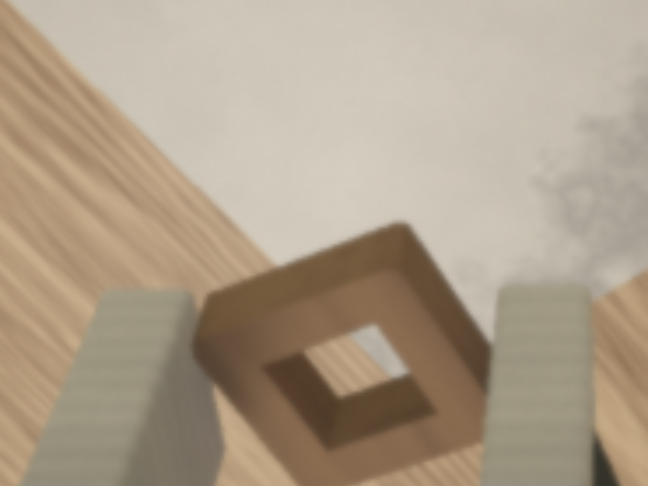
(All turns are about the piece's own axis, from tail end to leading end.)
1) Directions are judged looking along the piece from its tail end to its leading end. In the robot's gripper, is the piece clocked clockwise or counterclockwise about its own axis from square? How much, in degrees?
24° counterclockwise
